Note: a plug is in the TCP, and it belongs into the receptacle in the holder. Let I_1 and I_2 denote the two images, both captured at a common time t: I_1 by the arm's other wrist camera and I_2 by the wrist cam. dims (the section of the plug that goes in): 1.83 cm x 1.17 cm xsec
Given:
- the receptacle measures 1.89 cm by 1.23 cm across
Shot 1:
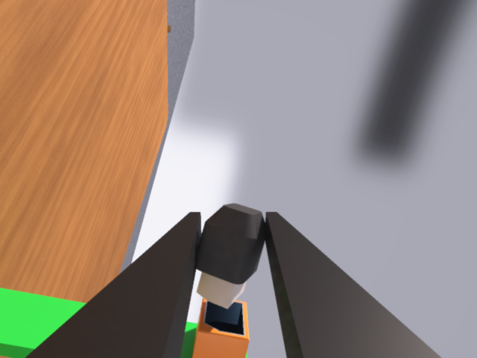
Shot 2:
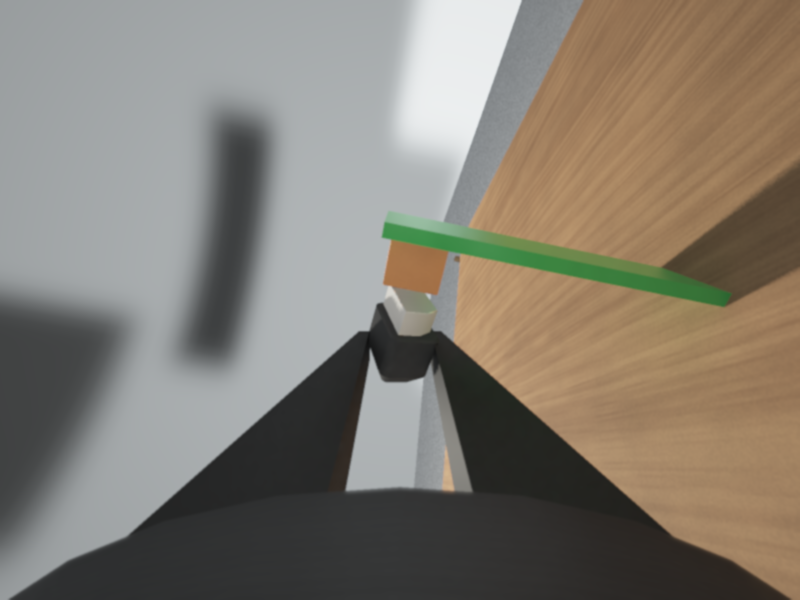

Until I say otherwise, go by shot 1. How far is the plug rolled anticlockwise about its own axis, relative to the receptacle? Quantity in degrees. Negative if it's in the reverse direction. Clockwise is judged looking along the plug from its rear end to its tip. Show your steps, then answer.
Across its tip, its midline runs from (203, 287) to (236, 300)
Matched to the receptacle, that would run from (202, 289) to (236, 297)
So it's rolled about 19° clockwise
Answer: -19
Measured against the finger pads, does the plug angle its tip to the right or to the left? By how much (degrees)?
15° left
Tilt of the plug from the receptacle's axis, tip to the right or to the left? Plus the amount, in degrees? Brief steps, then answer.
Tip at (219, 293)
20 mm back along its center line: (235, 235)
If it were straight, that would be at (231, 236)
The difference has a component of 3.9 px to the right
At about 3.13 px/mm, that's 3.9 / 3.13 = 1.2 mm
Its rear end leans asin(1.2 / 20) = 3° that way, so its tip points to the left
Answer: 3° left
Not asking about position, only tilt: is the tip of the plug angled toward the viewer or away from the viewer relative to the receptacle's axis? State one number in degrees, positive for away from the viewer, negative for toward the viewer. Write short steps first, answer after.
If it were straight, the plug would be seen about 62° from end-on
It's seen about 69° from end-on
Its rear end leans 69 - 62 = 7° away from the viewer, so its tip points toward the viewer
Answer: -7
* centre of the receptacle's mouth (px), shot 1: (224, 314)
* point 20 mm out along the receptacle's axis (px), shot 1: (236, 257)
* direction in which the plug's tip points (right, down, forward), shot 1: [-0.27, 0.96, 0.07]
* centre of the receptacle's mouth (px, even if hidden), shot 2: (409, 279)
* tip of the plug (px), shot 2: (414, 298)
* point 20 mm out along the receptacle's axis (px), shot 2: (396, 336)
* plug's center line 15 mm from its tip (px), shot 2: (401, 336)
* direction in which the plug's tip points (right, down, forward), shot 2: [0.27, -0.86, -0.43]
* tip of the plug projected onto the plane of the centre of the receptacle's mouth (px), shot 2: (418, 279)
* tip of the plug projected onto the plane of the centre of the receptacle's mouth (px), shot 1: (215, 310)
